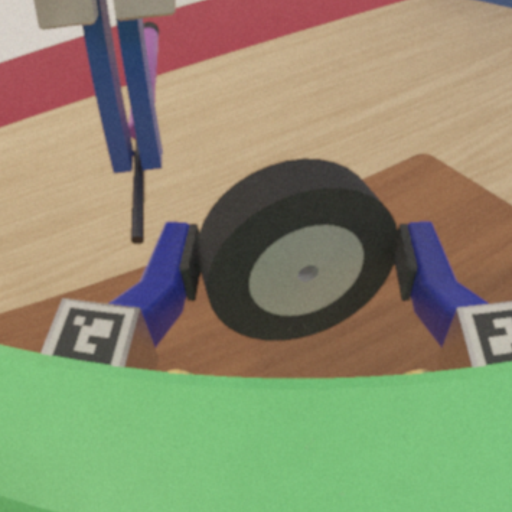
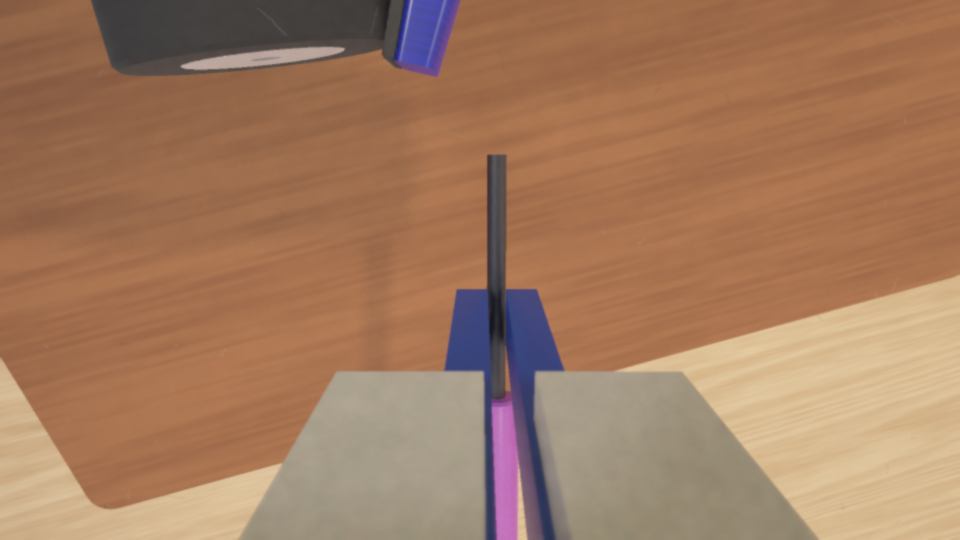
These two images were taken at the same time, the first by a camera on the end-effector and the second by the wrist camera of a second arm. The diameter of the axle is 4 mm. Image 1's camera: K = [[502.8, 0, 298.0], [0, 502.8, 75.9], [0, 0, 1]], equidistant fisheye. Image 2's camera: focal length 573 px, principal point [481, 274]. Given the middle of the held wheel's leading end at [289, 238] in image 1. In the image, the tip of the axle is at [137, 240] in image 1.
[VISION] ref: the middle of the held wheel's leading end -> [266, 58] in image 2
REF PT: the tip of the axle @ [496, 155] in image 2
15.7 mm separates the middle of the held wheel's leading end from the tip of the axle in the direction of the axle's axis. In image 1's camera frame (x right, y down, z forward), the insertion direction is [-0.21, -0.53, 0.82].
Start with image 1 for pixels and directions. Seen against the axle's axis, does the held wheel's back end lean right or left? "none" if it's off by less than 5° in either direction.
Right
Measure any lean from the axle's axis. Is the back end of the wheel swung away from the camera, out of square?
No
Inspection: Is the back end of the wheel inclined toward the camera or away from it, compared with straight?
The back end is inclined 12° toward the camera.
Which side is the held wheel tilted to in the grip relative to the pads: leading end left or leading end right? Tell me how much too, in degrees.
19° left
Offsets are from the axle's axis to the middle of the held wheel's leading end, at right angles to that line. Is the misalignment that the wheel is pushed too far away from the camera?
No
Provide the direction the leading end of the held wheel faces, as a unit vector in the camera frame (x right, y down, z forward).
[-0.33, -0.34, 0.88]
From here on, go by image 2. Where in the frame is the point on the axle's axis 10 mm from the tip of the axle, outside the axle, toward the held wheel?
[496, 104]
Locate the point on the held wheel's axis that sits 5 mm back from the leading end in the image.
[259, 28]
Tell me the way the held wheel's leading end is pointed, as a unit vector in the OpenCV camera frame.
[0.12, 0.94, 0.31]
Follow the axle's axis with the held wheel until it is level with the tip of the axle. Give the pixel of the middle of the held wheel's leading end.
[270, 149]
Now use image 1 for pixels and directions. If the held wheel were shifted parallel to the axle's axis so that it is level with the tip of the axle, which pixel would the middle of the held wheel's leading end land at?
[277, 194]
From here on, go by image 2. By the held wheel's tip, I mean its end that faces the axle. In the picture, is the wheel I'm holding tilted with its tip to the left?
No
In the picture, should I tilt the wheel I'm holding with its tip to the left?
Yes
